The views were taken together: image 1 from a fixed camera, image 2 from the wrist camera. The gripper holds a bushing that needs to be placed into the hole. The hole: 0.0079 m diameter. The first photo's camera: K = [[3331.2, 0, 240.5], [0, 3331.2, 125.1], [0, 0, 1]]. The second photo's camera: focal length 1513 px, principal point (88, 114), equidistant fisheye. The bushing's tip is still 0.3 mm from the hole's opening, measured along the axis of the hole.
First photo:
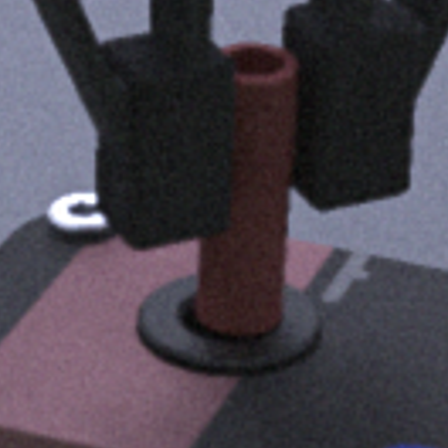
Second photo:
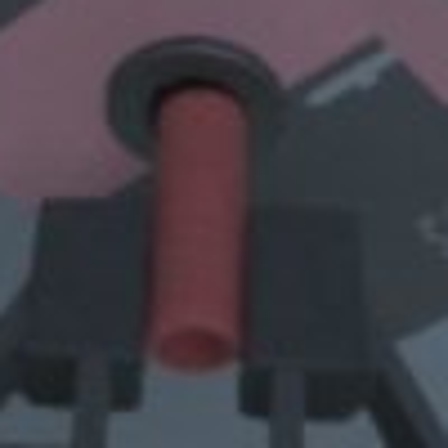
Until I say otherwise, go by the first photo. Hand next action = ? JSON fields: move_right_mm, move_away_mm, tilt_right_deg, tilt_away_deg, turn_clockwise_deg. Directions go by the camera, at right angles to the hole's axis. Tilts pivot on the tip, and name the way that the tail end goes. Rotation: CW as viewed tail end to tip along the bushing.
{"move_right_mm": -0.7, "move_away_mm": 0.0, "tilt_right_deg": -1, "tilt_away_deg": 1, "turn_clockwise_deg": 0}
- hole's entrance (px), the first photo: (230, 314)
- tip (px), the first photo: (238, 311)
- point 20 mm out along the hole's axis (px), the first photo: (236, 99)
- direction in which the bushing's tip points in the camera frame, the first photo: [-0.05, 0.88, 0.48]
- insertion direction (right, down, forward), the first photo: [-0.03, 0.89, 0.46]
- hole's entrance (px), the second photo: (194, 115)
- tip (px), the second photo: (201, 120)
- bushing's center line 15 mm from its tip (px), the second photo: (197, 260)
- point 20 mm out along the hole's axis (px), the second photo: (184, 301)
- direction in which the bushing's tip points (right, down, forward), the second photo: [0.07, -0.73, 0.68]
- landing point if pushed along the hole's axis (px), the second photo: (202, 118)
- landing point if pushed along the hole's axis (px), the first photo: (238, 314)

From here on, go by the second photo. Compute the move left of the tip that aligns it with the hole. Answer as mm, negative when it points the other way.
0.7
